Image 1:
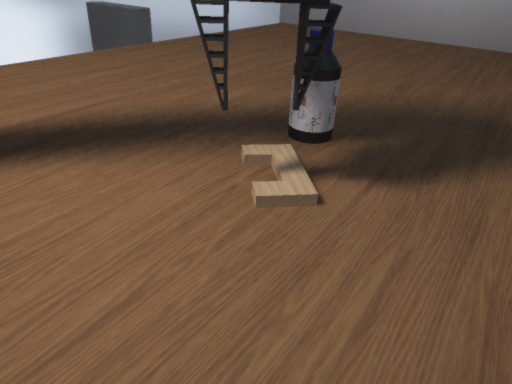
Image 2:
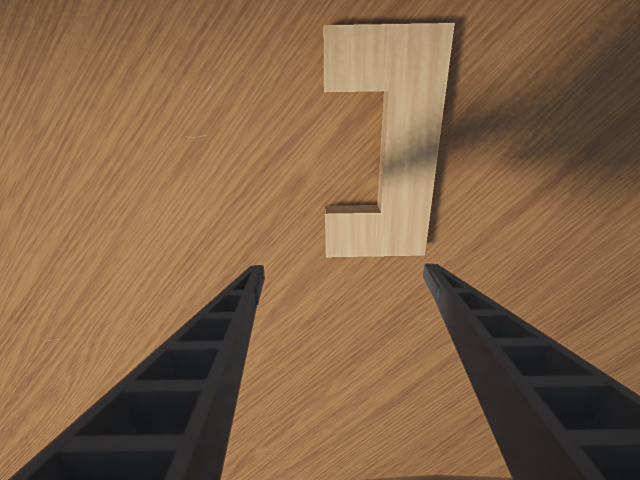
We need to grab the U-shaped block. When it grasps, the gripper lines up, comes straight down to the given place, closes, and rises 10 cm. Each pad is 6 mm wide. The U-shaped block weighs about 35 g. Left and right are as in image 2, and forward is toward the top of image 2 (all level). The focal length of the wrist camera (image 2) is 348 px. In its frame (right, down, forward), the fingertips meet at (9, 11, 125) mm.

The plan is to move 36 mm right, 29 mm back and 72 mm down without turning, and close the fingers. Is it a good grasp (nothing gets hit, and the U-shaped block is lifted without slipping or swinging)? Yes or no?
No

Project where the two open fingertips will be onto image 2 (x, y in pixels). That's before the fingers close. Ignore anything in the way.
(346, 251) and (443, 250)

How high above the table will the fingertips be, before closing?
9 mm
